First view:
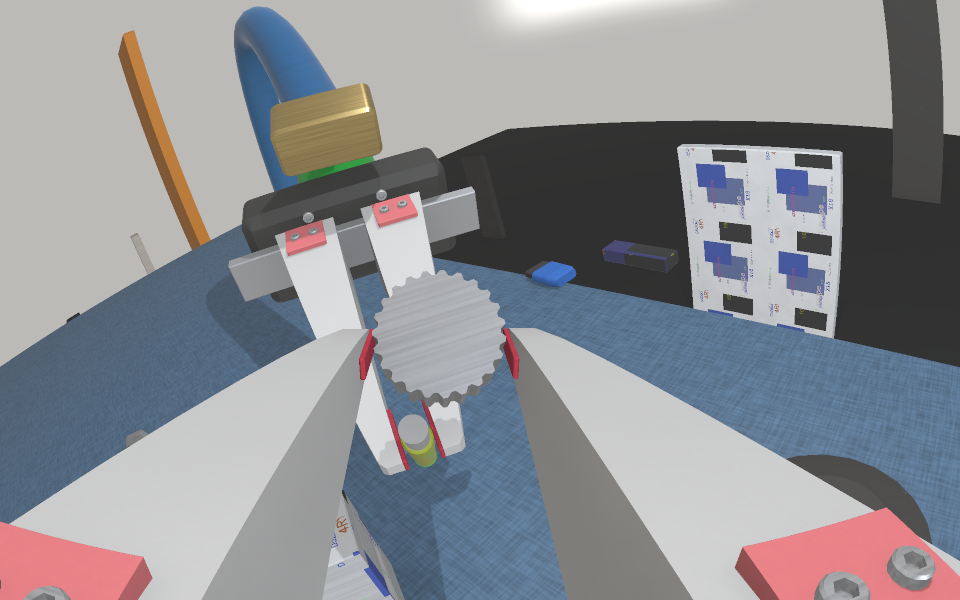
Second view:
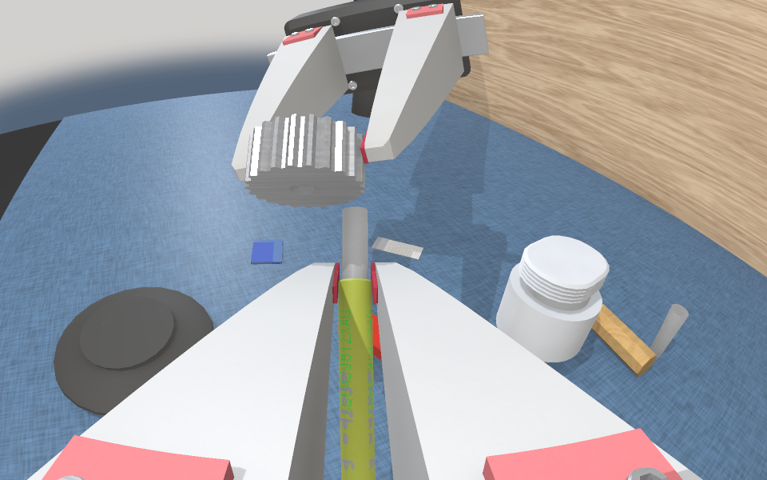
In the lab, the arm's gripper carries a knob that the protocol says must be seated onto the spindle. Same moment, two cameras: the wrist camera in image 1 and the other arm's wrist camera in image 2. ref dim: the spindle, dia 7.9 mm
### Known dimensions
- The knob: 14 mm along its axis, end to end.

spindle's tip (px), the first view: (413,429)
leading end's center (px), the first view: (439,347)
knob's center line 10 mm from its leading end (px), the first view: (439,336)
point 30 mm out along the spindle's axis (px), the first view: (405,412)
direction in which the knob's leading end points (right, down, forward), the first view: [-0.07, 0.35, 0.93]
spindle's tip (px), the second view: (355,210)
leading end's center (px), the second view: (304,189)
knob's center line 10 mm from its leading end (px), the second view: (306,156)
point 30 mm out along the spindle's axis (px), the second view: (355,126)
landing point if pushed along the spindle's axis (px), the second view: (304,189)
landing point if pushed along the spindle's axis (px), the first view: (439,347)
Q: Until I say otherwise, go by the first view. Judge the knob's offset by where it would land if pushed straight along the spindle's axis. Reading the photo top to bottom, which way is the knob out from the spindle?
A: Toward the top
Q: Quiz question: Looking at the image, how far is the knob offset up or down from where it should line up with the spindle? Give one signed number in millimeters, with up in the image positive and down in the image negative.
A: +22.4 mm
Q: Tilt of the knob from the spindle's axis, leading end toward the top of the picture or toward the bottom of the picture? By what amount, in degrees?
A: 0 deg
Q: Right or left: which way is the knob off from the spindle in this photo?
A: It's off to the right.
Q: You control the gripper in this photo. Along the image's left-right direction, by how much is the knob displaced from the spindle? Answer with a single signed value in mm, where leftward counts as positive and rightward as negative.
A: -6.4 mm
